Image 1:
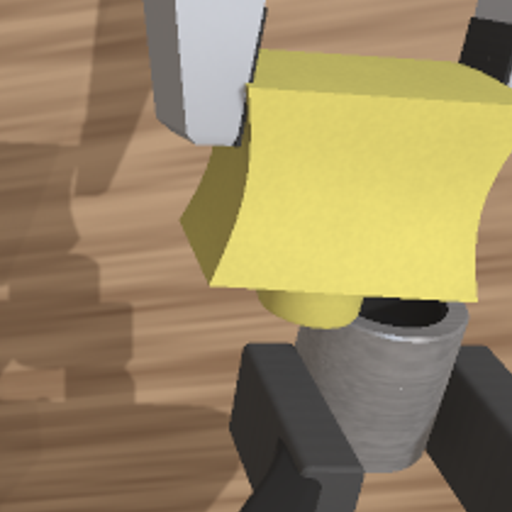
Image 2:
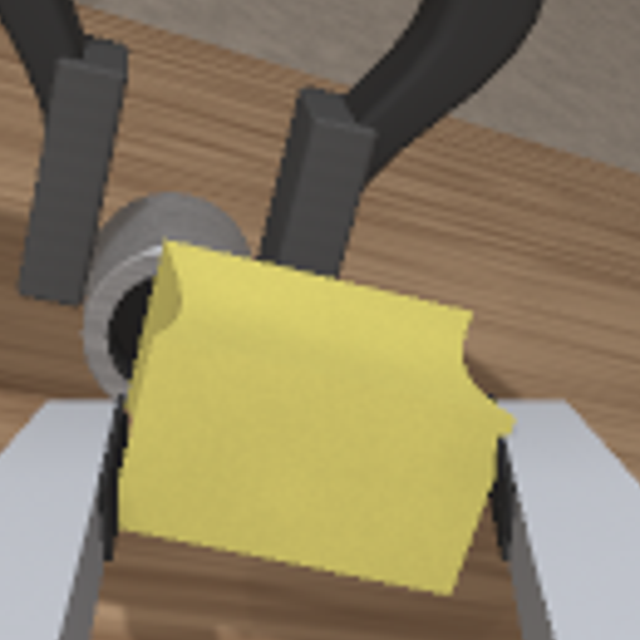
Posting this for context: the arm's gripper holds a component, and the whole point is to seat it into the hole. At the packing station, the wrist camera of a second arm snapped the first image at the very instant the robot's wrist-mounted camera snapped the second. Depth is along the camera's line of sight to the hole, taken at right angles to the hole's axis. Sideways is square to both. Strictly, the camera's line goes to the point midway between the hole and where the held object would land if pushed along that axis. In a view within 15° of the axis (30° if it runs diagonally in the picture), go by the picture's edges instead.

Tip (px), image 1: (305, 304)
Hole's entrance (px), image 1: (387, 295)
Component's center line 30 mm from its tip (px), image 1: (359, 95)
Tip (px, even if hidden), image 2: (294, 333)
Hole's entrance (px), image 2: (177, 337)
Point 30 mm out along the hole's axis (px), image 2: (187, 448)
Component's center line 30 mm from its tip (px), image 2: (308, 458)
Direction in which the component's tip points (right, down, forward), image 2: [-0.05, -0.45, 0.89]
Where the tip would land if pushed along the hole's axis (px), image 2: (294, 332)
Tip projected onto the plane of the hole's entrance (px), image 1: (304, 308)

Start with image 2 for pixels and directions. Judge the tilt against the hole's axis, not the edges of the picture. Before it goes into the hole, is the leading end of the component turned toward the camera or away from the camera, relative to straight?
toward

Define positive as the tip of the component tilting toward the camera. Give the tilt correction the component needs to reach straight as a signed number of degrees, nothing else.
-2

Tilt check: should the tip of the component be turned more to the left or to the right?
left

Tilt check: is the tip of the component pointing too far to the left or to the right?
right

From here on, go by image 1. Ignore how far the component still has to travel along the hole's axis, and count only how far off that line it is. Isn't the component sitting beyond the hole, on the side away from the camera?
No

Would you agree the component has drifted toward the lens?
Yes
